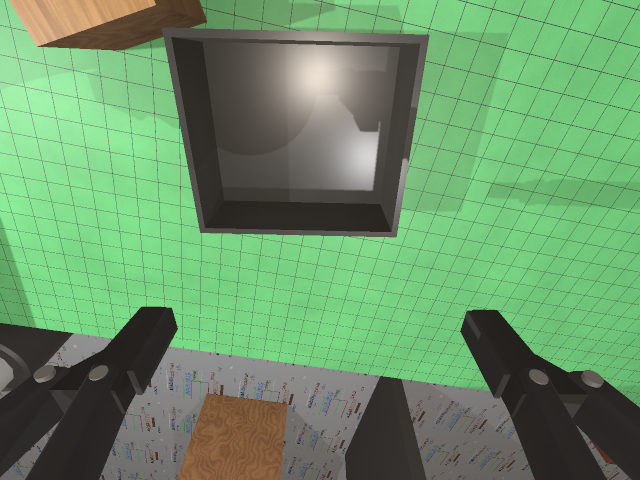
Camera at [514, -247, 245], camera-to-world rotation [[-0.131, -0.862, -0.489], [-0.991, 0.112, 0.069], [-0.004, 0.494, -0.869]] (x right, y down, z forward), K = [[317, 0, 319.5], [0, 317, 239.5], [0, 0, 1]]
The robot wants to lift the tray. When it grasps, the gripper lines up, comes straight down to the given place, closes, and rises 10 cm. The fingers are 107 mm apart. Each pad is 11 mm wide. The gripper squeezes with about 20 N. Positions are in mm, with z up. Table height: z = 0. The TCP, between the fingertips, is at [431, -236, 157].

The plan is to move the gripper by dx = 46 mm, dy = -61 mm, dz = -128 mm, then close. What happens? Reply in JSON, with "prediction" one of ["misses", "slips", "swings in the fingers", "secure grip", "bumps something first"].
{"prediction": "secure grip"}

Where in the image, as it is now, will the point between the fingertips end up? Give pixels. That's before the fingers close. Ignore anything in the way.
[404, 115]

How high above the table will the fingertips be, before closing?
30 mm

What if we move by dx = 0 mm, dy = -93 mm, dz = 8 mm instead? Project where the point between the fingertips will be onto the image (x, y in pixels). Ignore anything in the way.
[599, 309]

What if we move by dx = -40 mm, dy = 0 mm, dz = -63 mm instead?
[328, 294]

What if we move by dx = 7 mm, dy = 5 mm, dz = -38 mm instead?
[307, 251]

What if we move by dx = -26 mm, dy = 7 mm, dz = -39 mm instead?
[312, 303]
